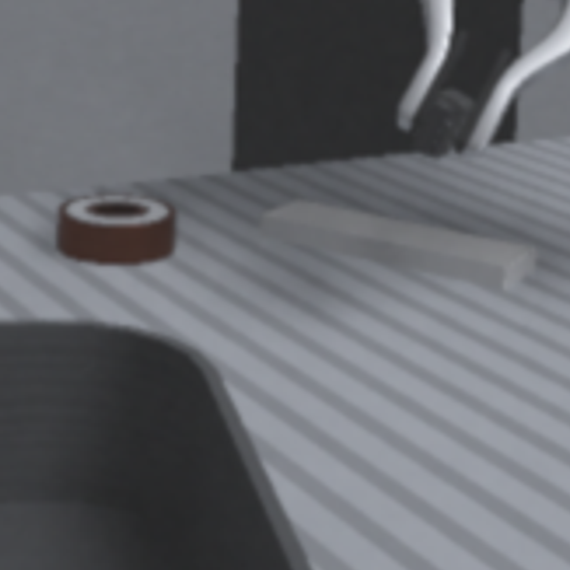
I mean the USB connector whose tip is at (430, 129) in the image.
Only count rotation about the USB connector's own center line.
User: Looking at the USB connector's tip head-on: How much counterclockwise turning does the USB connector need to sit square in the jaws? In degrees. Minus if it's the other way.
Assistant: 4

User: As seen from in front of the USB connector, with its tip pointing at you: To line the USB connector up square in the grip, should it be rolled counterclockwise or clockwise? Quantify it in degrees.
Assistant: Counterclockwise, 4°

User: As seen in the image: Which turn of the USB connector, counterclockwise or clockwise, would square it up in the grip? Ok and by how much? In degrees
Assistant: Counterclockwise, 4°

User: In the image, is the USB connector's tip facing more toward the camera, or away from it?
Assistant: Toward
